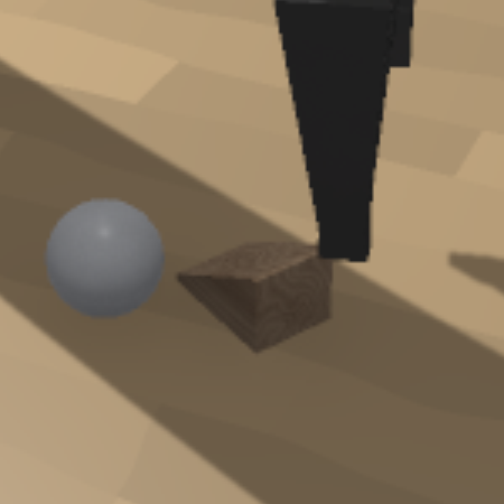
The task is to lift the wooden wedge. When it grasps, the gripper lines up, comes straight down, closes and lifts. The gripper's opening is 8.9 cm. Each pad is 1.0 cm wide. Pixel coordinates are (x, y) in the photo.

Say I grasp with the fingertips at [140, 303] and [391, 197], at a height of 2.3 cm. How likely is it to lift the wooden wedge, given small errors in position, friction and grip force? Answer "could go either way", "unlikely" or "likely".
could go either way
